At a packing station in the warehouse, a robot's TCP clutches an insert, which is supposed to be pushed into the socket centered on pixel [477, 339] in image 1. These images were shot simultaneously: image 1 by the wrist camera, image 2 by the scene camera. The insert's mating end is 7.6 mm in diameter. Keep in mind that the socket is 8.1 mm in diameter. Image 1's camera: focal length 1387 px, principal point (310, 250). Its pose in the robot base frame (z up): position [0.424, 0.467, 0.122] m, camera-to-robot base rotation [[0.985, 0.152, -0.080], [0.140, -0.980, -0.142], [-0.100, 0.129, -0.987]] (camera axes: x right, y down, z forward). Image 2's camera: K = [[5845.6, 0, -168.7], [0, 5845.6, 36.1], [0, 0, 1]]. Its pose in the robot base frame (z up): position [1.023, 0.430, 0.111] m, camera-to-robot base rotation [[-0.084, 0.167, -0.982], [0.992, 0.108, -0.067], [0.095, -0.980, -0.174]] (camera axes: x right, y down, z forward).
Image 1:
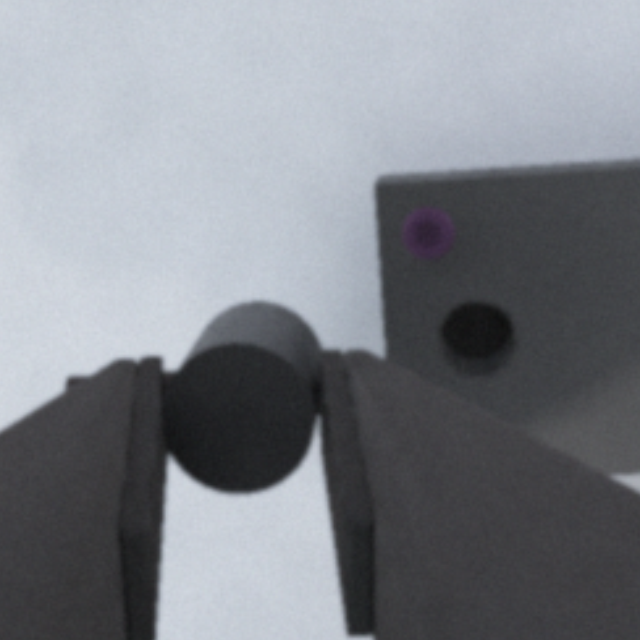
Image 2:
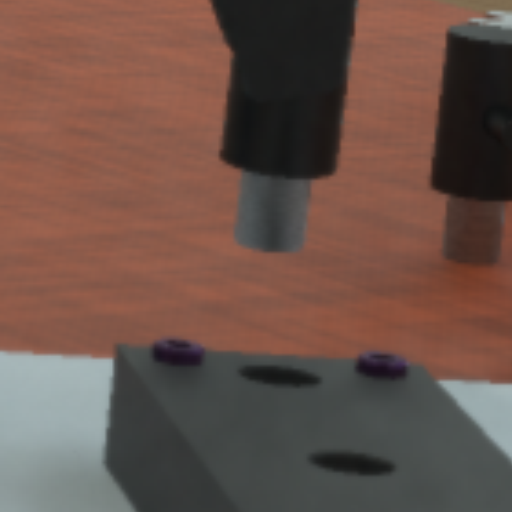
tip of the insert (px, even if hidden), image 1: (266, 347)
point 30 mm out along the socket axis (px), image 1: (483, 407)
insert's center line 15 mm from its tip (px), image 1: (253, 380)
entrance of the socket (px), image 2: (279, 376)
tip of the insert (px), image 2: (268, 243)
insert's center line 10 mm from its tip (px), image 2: (279, 153)
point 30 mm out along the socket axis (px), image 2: (311, 91)
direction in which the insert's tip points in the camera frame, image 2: [-0.10, 0.97, 0.23]
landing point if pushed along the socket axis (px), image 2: (258, 329)
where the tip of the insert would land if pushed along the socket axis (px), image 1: (277, 330)
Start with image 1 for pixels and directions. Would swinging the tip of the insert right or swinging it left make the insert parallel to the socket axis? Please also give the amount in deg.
right, 3°
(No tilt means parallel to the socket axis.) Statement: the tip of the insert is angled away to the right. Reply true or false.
false
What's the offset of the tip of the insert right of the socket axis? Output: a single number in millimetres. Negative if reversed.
-21.3
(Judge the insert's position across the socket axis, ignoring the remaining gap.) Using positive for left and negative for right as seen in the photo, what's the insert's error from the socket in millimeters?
+21.3 mm
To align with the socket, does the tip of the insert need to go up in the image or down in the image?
down
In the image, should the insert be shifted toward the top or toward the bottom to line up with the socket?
Toward the bottom
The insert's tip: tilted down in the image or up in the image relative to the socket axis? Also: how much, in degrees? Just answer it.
0°
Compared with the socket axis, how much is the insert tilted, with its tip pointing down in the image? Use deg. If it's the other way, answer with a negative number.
0
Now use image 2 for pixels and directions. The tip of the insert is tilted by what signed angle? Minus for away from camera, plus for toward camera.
-3°
